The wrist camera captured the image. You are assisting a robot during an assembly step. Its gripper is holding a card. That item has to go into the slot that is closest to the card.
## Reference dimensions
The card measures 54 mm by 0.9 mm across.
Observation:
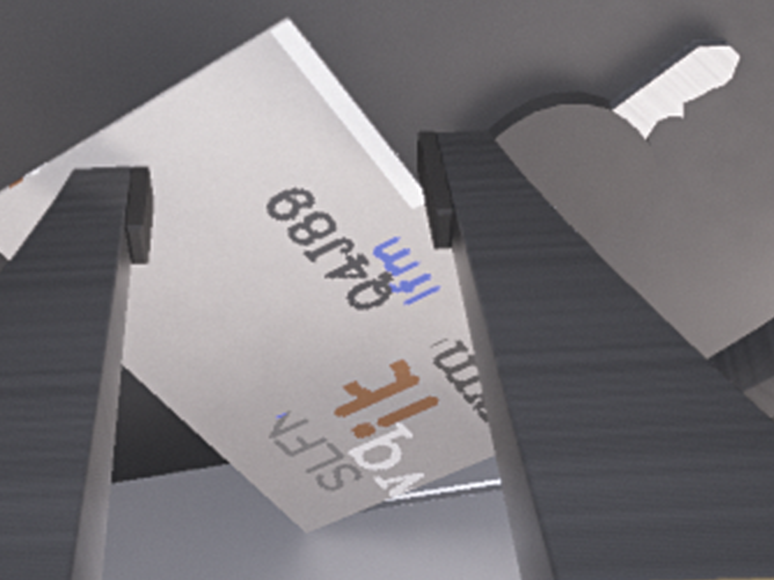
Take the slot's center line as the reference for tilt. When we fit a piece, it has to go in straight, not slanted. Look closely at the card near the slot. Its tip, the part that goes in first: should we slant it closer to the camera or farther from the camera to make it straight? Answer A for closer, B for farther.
B

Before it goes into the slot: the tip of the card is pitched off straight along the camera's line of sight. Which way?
Toward the lens

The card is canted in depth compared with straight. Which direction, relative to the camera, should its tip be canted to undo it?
Away from the camera

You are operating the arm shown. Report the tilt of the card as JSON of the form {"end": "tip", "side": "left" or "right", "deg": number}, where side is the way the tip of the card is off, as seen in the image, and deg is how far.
{"end": "tip", "side": "right", "deg": 19.1}

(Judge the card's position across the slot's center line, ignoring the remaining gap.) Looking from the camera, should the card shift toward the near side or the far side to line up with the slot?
Far side

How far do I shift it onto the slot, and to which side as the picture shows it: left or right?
2 mm to the right

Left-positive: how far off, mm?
2 mm

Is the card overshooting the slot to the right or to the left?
left
